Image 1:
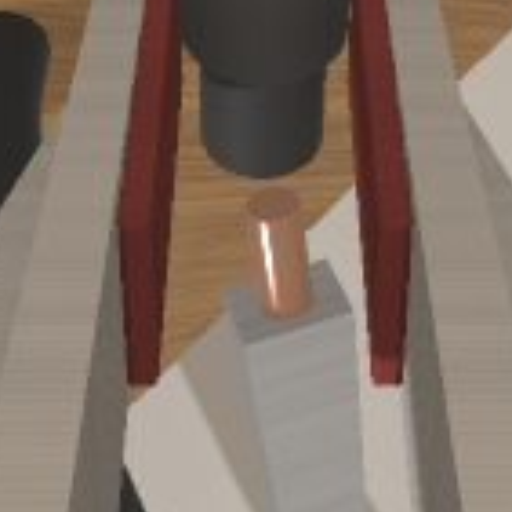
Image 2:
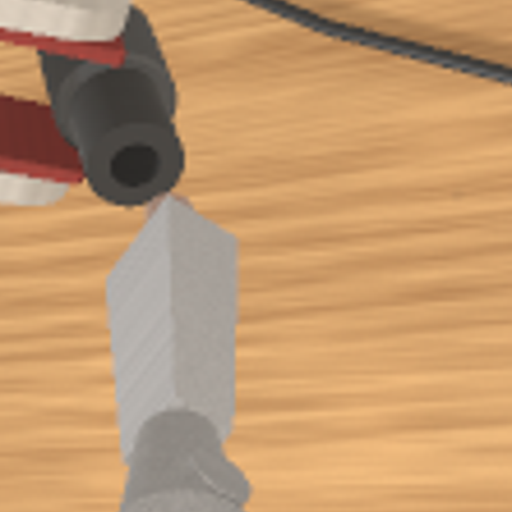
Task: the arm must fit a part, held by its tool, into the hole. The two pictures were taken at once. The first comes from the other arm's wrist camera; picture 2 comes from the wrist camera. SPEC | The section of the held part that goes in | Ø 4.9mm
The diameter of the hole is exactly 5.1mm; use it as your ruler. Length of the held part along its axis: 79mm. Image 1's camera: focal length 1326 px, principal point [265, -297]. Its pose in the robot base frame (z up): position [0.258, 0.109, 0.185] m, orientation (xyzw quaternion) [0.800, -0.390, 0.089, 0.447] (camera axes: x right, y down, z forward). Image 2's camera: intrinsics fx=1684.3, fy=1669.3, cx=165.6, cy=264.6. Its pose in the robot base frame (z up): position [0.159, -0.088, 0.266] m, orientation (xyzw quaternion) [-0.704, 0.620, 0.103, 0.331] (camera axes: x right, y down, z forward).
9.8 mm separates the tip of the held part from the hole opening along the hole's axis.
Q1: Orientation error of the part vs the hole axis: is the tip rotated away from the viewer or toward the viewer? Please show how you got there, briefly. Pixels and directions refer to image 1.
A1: Tip at [272, 203]
20 mm back along its center line: [300, 397]
If it were straight, that would be at [268, 354]
The difference has a component of 47.4 px toward the viewer
At about 10.11 px/mm, that's 47.4 / 10.11 = 4.7 mm
Its rear end leans asin(4.7 / 20) = 14° that way, so its tip points away from the viewer
Answer: away
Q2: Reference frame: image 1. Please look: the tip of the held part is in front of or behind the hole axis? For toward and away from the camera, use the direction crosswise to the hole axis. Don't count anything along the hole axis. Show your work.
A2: Image 1: tip at [272, 203], hole at [261, 130]
Image 2: tip at [169, 215], hole at [135, 165]
Let g be the gap along the axis, d the offset away from image 1's camera, and s the offset to the right in image 1
s ≈ 1.1 mm
In image 1 it looks 5.9 mm out along the axis: 0.69 g - 0.72 d = 5.9
In image 2 it looks 5.5 mm out along the axis: 0.58 g + 0.43 d - 0.69 s = 5.5
Solving: g = 9.9 mm, d = 1.3 mm
Answer: behind
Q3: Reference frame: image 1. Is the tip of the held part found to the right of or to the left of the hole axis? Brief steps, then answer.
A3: Tip at [272, 203], hole at [261, 130]
Gap along the axis ≈ 9.8 mm
Pushed straight in, it lands at [274, 119]
Its miss has a component of 13.0 px to the right
Scale that way ≈ 12.18 px/mm
Offset = 13.0 / 12.18 = 1.1 mm
Answer: right
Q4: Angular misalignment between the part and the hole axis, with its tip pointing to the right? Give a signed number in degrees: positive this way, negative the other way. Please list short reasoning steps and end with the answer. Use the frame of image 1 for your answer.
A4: Tip at [272, 203]
20 mm back along its center line: [300, 397]
If it were straight, that would be at [268, 354]
The difference has a component of 32.4 px to the right
At about 10.93 px/mm, that's 32.4 / 10.93 = 3.0 mm
Its rear end leans asin(3.0 / 20) = 9° that way, so its tip points to the left
Answer: -9
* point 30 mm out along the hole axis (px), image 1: [256, 367]
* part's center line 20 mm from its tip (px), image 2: [173, 310]
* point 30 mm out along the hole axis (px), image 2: [199, 358]
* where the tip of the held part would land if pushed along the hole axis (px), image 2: [150, 158]
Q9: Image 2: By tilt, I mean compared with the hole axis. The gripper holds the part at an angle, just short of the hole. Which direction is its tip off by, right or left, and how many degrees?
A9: Right, 7 degrees
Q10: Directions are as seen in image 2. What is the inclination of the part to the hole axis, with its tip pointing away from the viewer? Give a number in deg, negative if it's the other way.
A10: 15
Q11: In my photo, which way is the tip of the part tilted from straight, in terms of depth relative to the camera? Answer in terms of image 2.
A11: Away from the camera
